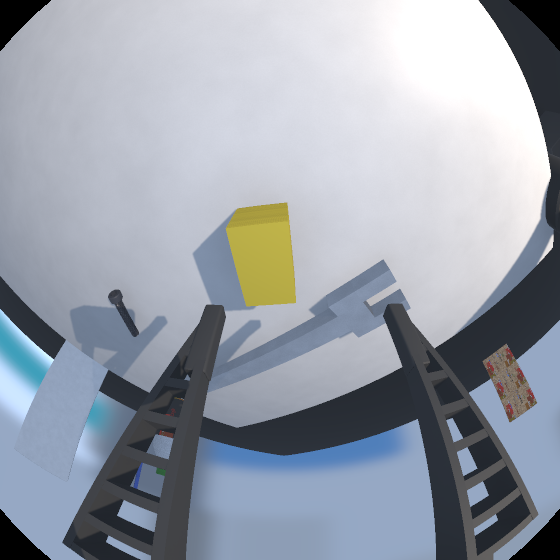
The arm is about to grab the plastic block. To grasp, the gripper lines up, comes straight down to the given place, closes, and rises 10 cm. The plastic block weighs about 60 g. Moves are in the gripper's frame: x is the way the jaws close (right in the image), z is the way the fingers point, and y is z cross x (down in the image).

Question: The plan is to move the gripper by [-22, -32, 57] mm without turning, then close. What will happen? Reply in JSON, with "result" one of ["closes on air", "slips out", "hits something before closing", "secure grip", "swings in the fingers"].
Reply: {"result": "closes on air"}

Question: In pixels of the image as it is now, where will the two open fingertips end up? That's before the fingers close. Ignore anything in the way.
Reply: [204, 204] and [328, 201]

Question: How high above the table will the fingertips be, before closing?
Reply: 17 mm

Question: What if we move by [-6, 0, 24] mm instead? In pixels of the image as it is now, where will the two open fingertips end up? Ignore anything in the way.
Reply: [223, 280] and [361, 280]
